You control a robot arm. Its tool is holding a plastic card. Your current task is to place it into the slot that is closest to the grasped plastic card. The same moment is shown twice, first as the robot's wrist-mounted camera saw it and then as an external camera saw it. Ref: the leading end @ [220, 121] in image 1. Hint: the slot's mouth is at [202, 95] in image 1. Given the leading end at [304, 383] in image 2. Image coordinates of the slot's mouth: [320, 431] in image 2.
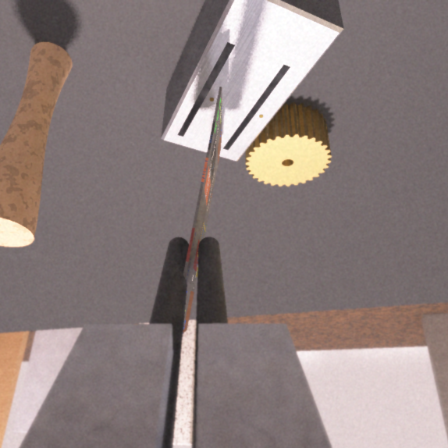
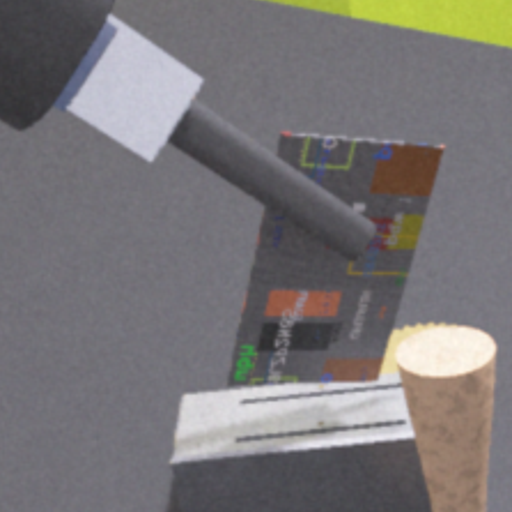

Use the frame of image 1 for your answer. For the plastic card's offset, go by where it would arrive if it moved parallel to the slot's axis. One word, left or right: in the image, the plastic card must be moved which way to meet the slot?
left

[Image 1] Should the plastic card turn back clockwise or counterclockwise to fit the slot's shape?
clockwise

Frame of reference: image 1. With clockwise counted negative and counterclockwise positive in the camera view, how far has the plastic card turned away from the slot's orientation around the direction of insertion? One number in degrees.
+23°

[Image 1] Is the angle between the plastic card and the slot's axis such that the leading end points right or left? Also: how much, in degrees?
right, 8°

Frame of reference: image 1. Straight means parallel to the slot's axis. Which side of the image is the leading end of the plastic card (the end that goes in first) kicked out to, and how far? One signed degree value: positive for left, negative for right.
-8°

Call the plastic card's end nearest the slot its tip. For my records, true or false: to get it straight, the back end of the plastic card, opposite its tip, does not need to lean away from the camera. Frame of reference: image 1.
True

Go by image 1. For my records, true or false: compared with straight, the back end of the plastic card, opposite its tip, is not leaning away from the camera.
False
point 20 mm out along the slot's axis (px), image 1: [200, 132]
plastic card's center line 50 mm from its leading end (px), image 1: [198, 240]
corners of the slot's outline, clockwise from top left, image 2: [235, 437], [405, 419], [406, 424], [234, 442]
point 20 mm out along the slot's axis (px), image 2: [312, 378]
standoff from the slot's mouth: 14.3 mm
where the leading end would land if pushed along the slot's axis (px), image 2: [310, 420]
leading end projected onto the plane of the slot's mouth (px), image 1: [221, 95]
